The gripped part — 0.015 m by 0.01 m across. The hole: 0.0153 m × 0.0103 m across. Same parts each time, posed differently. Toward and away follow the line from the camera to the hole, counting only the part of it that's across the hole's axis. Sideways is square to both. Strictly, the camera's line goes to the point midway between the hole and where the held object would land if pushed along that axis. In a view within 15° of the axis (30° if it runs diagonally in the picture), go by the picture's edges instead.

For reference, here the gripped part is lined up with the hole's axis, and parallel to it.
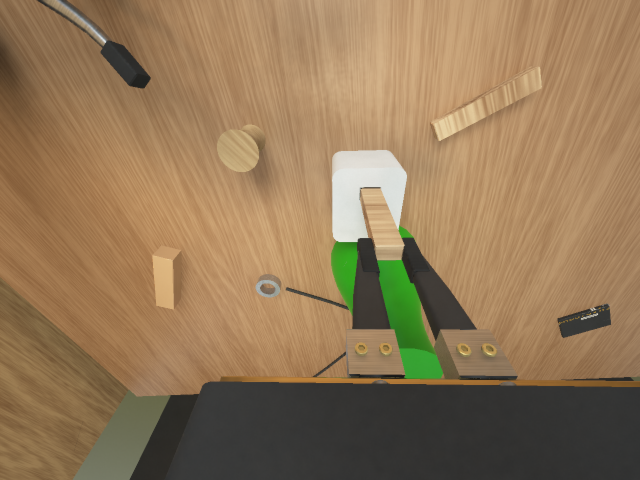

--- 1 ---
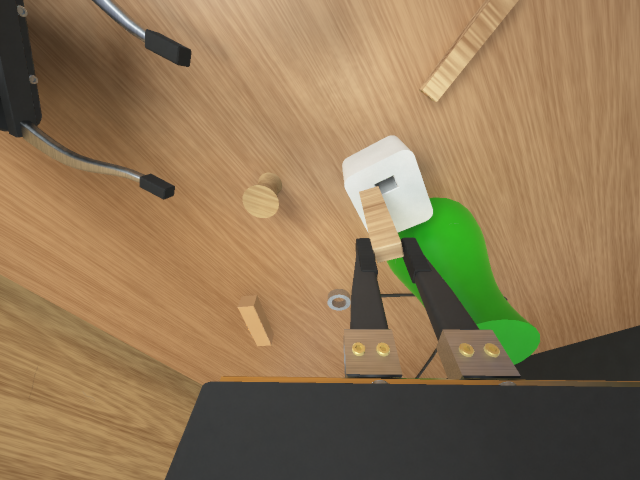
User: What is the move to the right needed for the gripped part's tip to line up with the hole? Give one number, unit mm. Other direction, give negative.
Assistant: 13.6
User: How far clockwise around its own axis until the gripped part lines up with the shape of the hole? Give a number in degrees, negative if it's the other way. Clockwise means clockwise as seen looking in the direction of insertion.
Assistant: -9.7
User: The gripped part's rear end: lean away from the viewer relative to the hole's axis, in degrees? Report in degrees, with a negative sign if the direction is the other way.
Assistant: 0.0

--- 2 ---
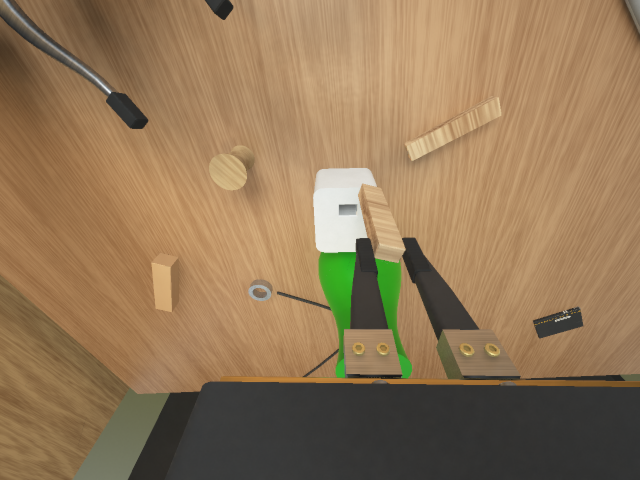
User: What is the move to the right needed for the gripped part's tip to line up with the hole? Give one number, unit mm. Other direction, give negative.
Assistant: -19.7
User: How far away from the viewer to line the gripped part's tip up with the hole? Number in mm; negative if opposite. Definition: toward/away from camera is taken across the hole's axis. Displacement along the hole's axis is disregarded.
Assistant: 18.1
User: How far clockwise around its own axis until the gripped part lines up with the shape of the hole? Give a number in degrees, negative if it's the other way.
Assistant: -16.3
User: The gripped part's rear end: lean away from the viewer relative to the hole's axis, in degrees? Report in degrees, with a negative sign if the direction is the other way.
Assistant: 2.2

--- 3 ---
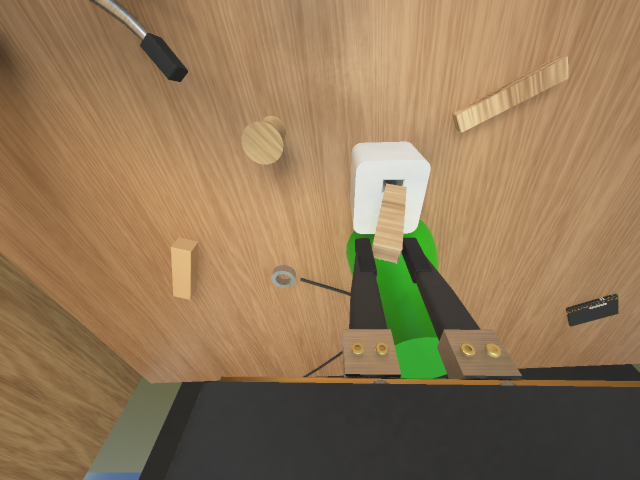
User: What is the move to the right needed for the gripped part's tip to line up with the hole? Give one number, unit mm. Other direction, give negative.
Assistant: 0.0
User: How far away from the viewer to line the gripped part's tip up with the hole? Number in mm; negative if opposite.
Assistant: -0.1
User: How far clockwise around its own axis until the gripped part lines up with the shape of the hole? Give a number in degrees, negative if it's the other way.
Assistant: -5.2

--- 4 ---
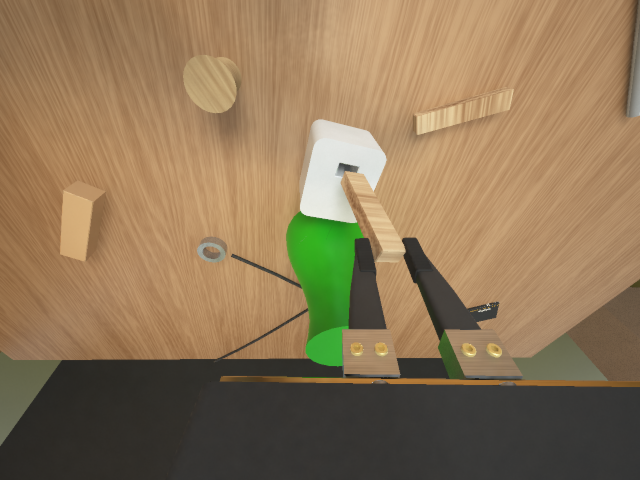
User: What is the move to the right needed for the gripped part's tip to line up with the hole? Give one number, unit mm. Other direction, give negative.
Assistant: -1.5
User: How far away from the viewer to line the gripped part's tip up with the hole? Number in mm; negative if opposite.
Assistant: -1.6
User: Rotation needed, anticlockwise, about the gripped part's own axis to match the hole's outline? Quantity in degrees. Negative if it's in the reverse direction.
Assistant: 1.3
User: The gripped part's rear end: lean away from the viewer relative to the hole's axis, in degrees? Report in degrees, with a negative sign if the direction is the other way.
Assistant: 9.6

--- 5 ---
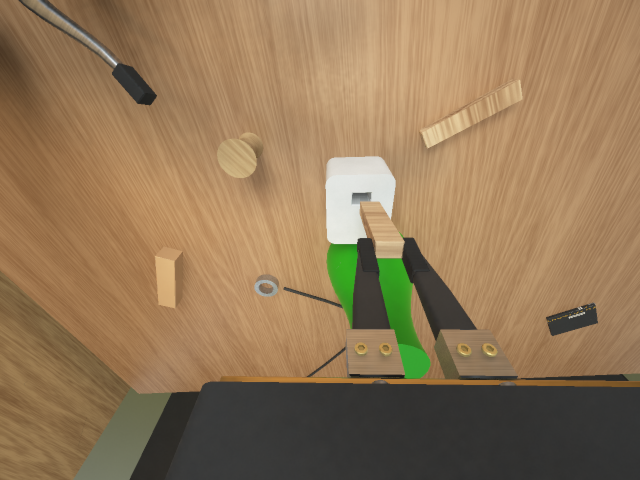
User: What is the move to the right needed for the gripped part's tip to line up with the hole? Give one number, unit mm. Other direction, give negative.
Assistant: -4.2
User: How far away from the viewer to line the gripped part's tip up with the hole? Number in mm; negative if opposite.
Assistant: -4.5
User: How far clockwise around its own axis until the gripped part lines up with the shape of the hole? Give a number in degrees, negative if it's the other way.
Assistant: -1.0
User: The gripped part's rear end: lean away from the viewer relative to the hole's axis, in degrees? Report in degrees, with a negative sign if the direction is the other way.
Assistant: -9.3

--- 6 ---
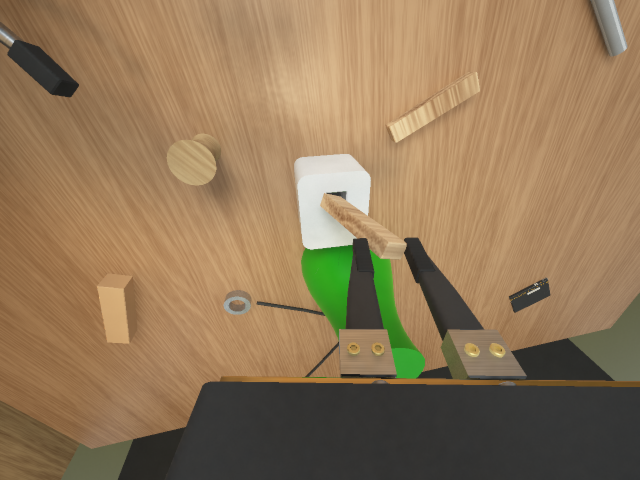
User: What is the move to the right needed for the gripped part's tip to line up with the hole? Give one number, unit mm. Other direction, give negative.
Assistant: 5.3
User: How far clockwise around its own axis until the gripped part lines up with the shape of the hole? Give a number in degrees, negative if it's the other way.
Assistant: -22.7

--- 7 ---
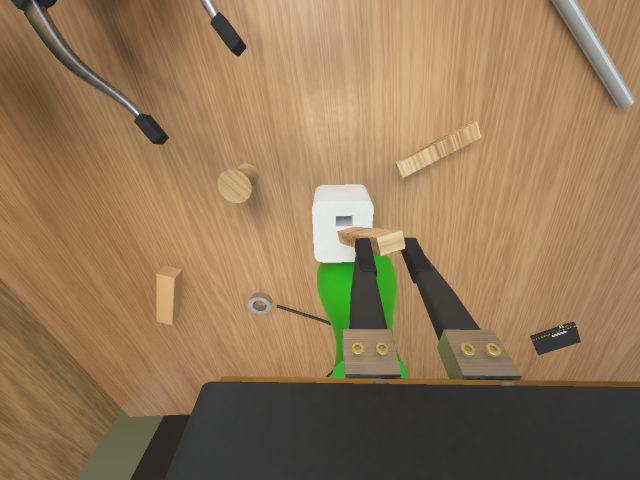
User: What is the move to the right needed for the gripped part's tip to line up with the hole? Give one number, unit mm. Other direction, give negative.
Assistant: -1.0
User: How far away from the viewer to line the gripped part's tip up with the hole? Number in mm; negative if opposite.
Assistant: 2.1
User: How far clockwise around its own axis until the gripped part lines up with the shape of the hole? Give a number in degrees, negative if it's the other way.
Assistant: 10.2
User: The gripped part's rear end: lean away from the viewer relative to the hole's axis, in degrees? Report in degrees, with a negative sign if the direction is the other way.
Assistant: -22.3
